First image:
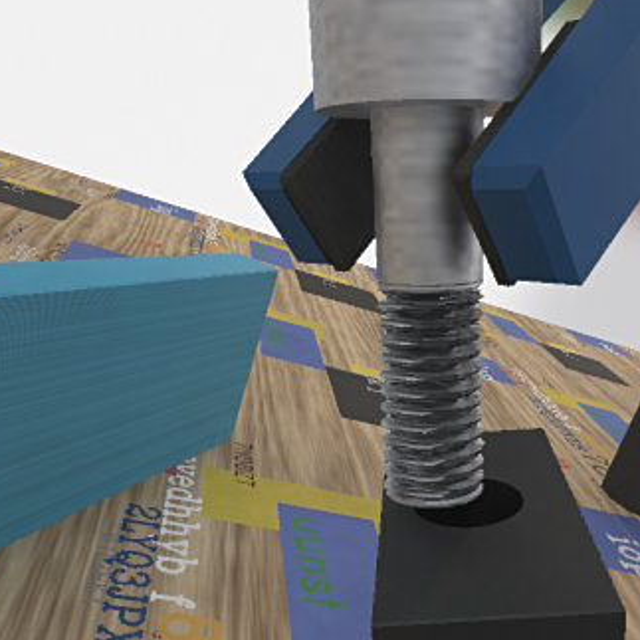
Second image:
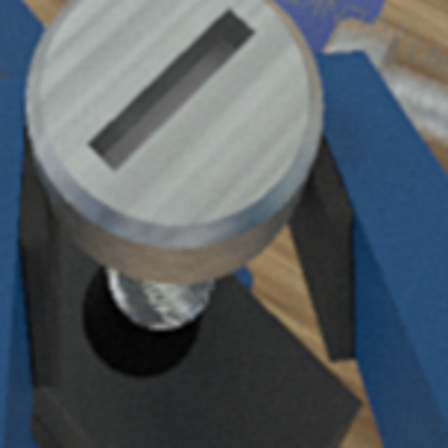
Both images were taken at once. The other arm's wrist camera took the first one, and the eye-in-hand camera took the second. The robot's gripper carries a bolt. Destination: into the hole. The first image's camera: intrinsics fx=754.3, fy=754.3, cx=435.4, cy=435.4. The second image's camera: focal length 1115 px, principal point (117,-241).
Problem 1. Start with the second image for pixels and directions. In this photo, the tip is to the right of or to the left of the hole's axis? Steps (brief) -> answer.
Tip at (160,272), hole at (141,312)
Gap along the axis ≈ 2.1 mm
Pushed straight in, it lands at (160,279)
Its miss has a component of 18.9 px to the right
Scale that way ≈ 8.81 px/mm
Offset = 18.9 / 8.81 = 2.1 mm
=> right

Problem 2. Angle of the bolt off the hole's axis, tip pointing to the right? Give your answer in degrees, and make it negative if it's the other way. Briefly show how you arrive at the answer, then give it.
Tip at (160,272)
50 mm back along its center line: (173,101)
If it were straight, that would be at (164,60)
The difference has a component of 8.5 px to the right
At about 12.63 px/mm, that's 8.5 / 12.63 = 0.7 mm
Its back end leans asin(0.7 / 50) = 1° that way, so its tip points to the left
=> -1

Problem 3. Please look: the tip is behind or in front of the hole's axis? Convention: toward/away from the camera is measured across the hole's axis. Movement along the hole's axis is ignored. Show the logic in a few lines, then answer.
The second image: tip at (160,272), hole at (141,312)
The first image: tip at (433,490), hole at (467,500)
Let g be the gap along the axis, d the offset away from the second image's camera, and s the offset to the right in the second image
s ≈ 2.1 mm
In the second image it looks 4.0 mm out along the axis: 0.28 g + 0.96 d - 0.03 s = 4.0
In the first image it looks 1.4 mm out along the axis: 0.89 g - 0.33 d + 0.3 s = 1.4
Solving: g = 2.2 mm, d = 3.6 mm
=> behind

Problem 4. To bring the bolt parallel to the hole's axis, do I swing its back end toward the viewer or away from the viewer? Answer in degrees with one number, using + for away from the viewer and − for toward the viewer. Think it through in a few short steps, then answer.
If it were straight, the bolt would be seen about 18° from end-on
It's seen about 14° from end-on
Its back end leans 18 - 14 = 4° toward the viewer, so its tip points away from the viewer
=> 4

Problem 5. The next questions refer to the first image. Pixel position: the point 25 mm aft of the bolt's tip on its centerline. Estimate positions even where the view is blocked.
(430,277)

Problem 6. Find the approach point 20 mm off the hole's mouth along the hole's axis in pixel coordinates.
(461,340)

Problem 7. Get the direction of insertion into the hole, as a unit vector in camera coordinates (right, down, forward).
[0.05, 0.93, 0.37]

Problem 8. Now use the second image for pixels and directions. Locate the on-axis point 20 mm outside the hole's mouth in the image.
(140,248)

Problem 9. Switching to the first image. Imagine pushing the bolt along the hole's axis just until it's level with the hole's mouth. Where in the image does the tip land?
(434,506)

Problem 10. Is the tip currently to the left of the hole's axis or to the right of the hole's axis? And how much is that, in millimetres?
4.0 mm left
